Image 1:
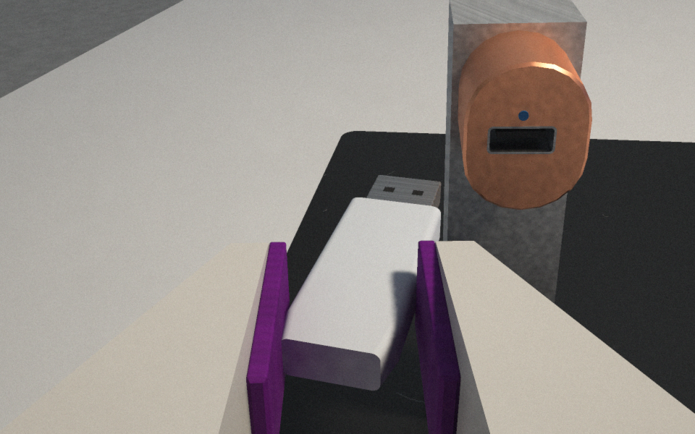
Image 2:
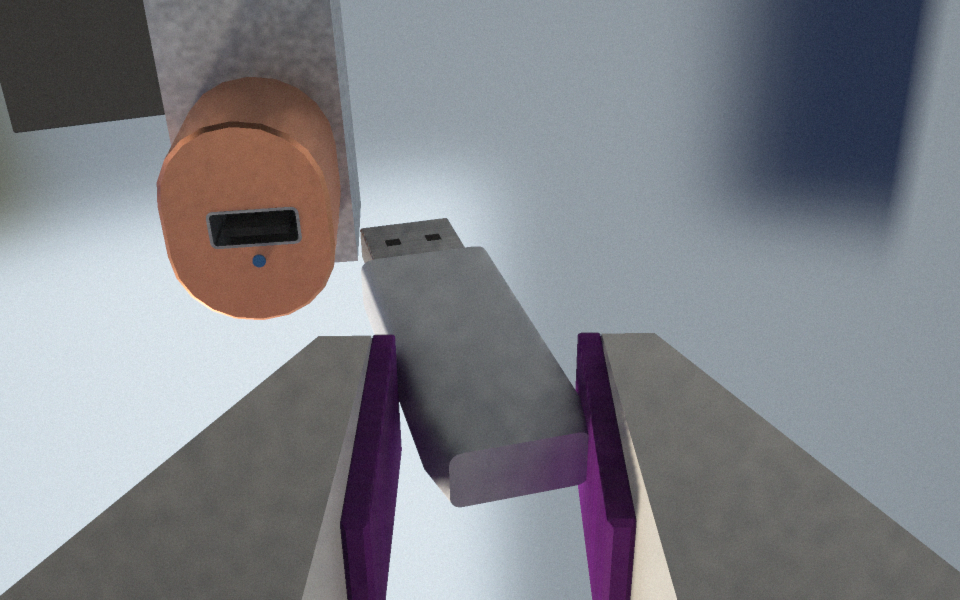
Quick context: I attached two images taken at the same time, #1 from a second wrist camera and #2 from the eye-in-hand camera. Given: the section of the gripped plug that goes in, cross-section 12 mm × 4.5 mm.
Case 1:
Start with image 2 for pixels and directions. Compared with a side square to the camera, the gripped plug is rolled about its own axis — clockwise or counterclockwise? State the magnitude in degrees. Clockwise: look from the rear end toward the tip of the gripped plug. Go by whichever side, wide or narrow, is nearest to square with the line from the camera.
Clockwise, 21°
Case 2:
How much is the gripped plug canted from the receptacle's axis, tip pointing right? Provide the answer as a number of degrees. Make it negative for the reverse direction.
-11
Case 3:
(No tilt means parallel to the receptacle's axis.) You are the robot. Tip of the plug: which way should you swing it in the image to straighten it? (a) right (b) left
a
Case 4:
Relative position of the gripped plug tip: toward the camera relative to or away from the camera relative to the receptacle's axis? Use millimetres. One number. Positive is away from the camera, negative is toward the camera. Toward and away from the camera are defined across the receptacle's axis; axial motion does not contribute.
-8
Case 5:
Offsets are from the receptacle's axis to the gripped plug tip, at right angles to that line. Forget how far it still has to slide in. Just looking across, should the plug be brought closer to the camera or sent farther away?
farther away
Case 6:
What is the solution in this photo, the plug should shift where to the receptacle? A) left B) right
A
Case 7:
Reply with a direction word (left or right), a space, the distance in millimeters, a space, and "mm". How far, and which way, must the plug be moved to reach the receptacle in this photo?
left 21 mm
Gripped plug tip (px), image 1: (409, 188)
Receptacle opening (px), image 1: (521, 140)
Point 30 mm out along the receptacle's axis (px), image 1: (543, 213)
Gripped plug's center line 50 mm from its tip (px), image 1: (334, 355)
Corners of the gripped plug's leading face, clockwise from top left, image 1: (378, 174), (441, 181), (440, 202), (378, 195)
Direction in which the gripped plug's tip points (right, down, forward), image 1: [0.27, -0.47, 0.84]
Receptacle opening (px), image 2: (254, 228)
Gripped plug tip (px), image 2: (404, 237)
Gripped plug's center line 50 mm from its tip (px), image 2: (514, 457)
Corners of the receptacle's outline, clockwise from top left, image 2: (208, 215), (294, 209), (299, 240), (214, 246)
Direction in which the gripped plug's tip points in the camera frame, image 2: [-0.27, -0.46, 0.84]
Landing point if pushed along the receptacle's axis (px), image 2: (403, 196)
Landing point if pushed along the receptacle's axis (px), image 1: (409, 156)
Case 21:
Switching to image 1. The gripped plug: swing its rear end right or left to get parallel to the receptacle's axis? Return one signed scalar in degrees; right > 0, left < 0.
11
